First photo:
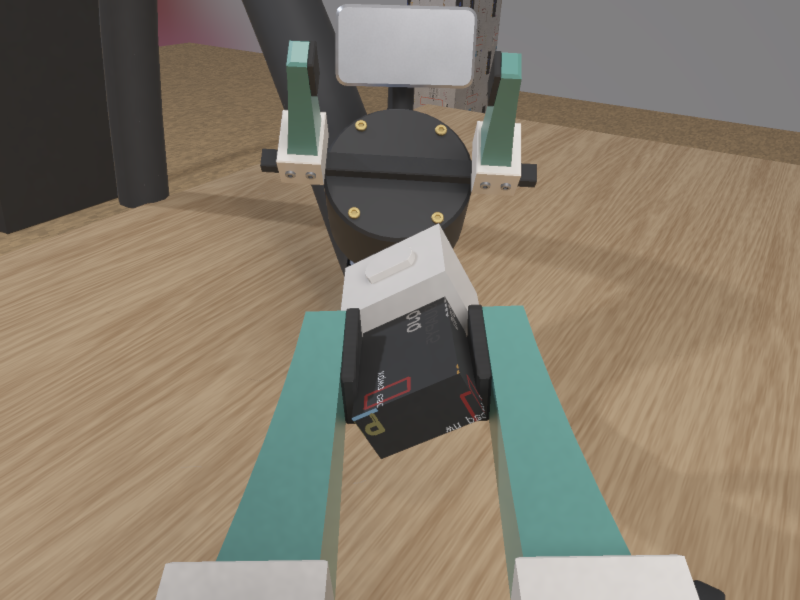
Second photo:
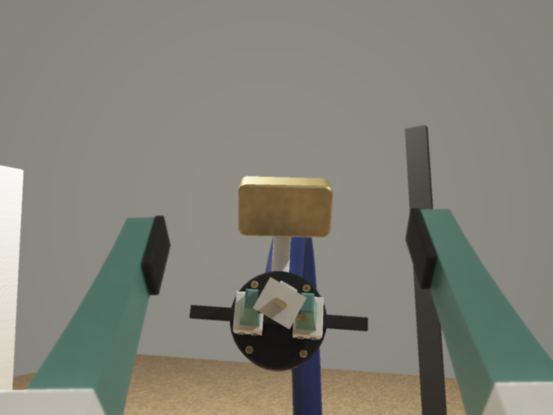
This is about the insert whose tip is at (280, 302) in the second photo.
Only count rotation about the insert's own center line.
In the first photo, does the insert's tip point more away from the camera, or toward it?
away

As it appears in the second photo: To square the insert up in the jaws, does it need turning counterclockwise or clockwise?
counterclockwise

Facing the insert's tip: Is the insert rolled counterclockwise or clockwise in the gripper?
clockwise

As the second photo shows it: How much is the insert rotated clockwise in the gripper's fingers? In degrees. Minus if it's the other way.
26
